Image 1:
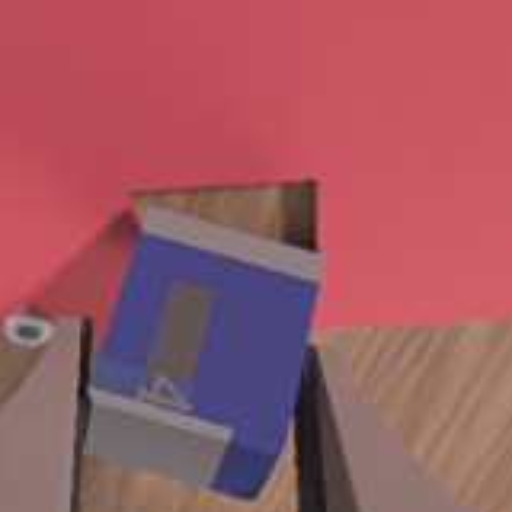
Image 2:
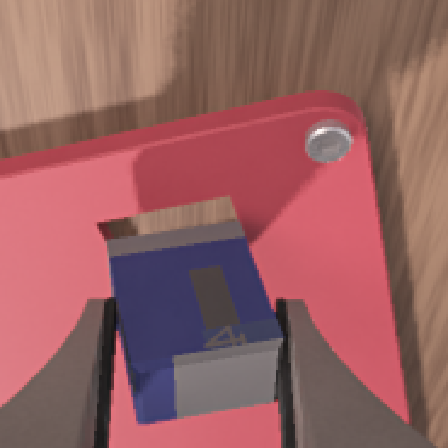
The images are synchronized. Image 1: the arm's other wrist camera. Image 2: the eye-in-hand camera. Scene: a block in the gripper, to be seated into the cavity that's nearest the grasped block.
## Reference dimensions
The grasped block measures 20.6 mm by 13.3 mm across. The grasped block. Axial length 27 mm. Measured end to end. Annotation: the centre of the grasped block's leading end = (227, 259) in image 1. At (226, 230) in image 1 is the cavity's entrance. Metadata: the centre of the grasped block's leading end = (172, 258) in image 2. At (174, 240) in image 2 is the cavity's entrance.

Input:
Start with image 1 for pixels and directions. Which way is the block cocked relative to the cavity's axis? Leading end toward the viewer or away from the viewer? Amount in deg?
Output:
toward, 3 degrees

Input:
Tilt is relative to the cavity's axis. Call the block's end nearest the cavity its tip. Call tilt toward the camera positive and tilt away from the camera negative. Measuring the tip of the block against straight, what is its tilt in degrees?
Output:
+3°

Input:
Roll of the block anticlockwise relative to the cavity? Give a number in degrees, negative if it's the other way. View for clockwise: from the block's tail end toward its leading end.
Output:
-15

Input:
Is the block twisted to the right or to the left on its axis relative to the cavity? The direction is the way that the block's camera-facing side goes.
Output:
right

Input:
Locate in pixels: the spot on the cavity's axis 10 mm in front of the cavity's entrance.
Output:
(227, 294)

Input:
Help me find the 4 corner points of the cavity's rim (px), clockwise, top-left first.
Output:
(126, 191), (318, 179), (319, 265), (142, 276)

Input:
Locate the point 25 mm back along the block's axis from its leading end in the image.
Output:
(177, 441)

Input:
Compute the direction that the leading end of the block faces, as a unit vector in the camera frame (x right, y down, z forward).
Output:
[0.24, -0.80, 0.54]

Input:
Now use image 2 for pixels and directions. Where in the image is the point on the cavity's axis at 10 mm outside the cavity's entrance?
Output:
(173, 289)

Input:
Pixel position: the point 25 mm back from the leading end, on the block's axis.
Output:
(207, 379)

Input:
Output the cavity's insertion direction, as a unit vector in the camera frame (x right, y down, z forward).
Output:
[0.01, -0.79, 0.61]

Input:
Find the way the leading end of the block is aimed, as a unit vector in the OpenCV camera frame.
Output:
[-0.19, -0.71, 0.68]

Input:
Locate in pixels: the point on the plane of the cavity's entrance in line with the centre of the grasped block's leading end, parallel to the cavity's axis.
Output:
(173, 238)

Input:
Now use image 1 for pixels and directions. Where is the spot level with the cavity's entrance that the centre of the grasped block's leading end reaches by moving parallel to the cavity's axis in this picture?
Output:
(227, 233)

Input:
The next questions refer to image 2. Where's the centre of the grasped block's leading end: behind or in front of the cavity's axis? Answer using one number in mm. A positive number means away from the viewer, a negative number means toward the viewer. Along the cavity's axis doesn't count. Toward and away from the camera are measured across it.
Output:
-1
